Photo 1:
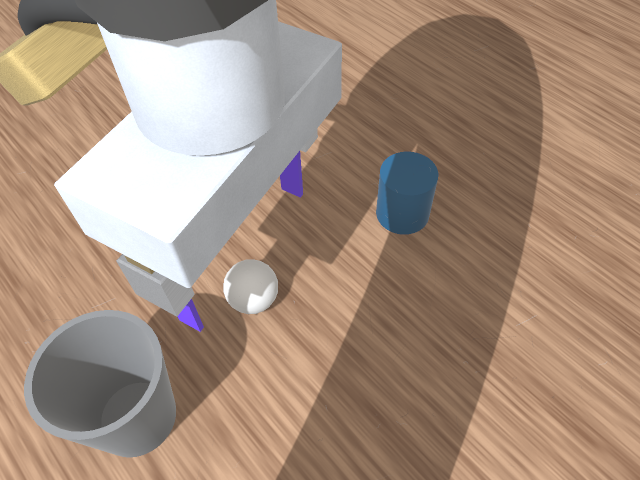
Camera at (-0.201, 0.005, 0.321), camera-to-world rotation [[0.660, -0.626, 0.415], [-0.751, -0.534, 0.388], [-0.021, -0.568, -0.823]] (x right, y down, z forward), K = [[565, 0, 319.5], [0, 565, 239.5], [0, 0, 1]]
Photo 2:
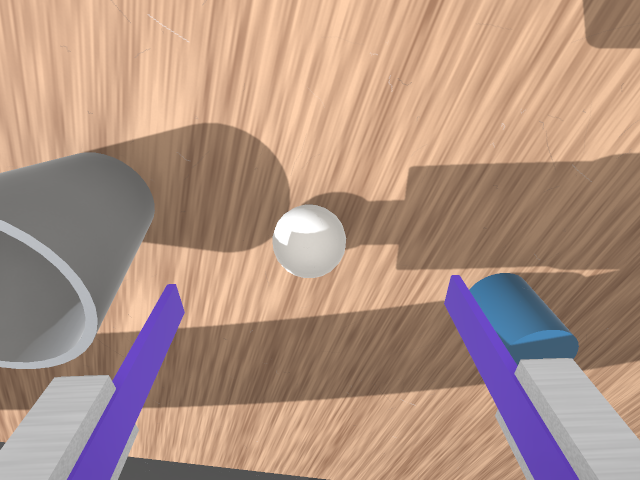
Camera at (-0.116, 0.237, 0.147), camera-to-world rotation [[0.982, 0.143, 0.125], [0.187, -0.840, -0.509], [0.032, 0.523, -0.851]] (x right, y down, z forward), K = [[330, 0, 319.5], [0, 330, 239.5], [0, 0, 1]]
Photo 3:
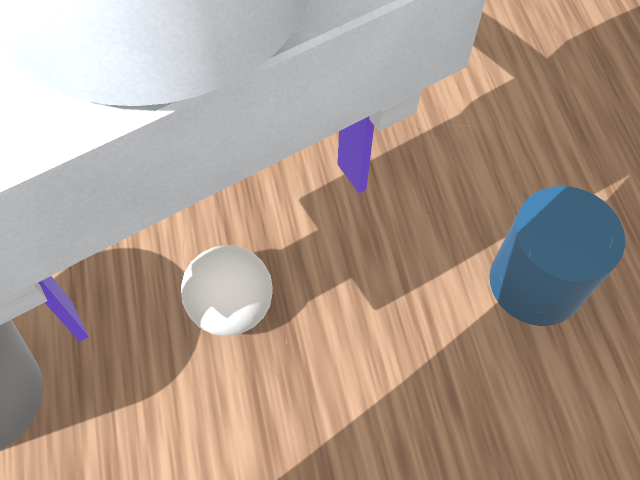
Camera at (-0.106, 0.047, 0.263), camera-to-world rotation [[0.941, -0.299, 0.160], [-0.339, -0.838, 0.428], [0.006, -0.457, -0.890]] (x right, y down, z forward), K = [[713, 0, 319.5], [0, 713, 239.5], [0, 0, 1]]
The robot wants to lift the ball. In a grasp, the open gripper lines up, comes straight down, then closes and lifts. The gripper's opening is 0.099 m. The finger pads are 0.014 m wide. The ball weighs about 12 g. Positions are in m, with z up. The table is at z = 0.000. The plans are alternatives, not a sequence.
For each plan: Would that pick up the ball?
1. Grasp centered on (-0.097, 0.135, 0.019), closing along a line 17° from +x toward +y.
No
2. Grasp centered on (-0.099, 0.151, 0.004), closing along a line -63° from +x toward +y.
Yes
